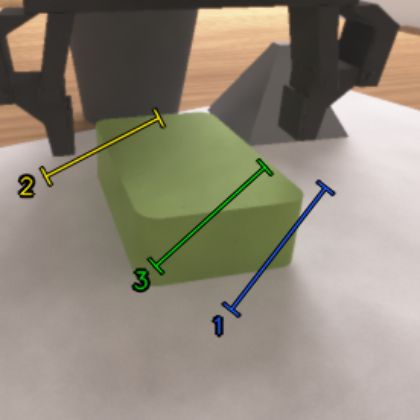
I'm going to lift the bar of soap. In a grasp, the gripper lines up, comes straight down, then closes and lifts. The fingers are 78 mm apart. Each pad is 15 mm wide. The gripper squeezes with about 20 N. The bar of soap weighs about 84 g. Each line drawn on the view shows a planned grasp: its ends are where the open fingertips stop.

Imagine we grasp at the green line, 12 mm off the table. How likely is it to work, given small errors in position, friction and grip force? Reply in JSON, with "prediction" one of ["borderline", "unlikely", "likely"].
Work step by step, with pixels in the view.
Open fingertips: (155, 265) and (264, 167)
Way in: clear.
The fingers overlap it by 12 mm from their tips.
Width at the pads: 66 mm
Once gripped, the pads press on it about 25° from head-on.
Weight: about 84 g
Center of mass: (181, 181), 23 mm horizontally from the middle of where it's gripped
The pads can hold that.
Answer: {"prediction": "likely"}
